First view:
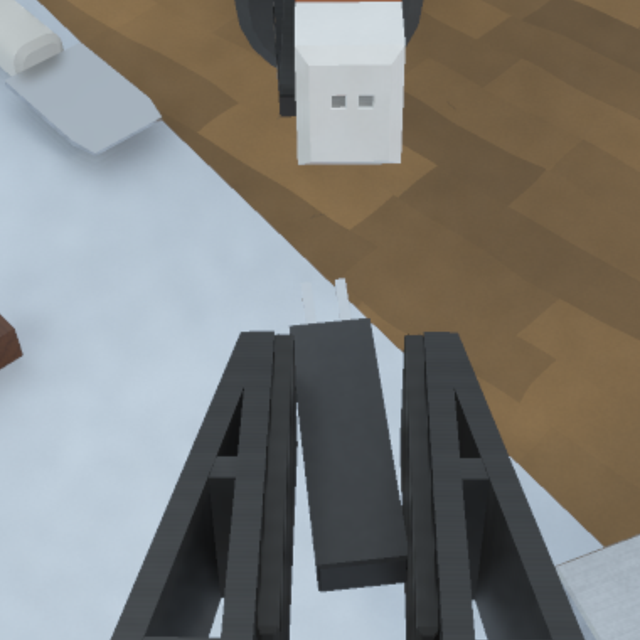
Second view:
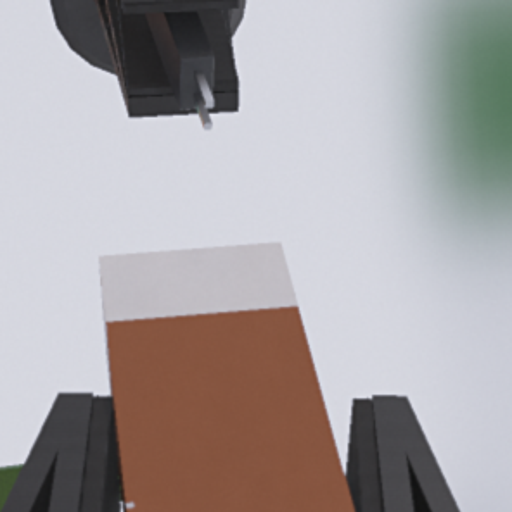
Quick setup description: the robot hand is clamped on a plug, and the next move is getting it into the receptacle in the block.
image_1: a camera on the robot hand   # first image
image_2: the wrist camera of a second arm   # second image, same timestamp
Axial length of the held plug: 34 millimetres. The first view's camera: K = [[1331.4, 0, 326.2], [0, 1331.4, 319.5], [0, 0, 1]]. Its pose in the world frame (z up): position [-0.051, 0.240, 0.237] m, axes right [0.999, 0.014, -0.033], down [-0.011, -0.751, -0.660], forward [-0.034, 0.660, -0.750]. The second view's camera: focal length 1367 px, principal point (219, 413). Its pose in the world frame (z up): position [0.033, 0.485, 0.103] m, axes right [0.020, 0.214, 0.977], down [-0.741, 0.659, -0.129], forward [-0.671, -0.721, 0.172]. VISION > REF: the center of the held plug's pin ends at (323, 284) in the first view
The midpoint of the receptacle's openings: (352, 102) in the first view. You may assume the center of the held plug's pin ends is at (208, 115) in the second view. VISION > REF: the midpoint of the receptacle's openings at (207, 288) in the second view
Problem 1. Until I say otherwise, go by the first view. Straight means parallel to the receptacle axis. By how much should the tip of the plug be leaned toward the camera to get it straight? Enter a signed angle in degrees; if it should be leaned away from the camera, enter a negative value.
-6°
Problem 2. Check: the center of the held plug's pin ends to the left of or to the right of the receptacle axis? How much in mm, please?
left, 3.8 mm
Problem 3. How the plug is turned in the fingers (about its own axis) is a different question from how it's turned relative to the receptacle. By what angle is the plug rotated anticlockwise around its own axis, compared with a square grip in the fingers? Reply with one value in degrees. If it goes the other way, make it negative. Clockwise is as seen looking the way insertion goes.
1
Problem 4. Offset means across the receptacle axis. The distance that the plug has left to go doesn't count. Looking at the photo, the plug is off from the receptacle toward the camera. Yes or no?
Yes
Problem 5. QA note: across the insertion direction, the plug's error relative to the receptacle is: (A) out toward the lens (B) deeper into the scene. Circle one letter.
A
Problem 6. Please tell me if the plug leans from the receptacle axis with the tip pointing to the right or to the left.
left
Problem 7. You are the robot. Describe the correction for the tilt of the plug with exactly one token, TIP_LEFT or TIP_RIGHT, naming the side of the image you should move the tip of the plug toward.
TIP_RIGHT
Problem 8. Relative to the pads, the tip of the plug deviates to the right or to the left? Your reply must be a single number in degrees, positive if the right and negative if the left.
-7
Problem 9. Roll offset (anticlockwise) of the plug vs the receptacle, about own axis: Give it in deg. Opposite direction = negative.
2
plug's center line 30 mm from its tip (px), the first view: (358, 535)
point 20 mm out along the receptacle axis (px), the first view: (355, 201)
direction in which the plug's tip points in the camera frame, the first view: [-0.10, -0.76, 0.64]
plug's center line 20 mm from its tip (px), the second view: (176, 28)
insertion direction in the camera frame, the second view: [0.13, 0.69, -0.72]
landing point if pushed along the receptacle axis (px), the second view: (255, 312)
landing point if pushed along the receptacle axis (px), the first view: (321, 68)
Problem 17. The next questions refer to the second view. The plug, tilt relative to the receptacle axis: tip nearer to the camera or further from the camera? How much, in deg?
further, 7 degrees
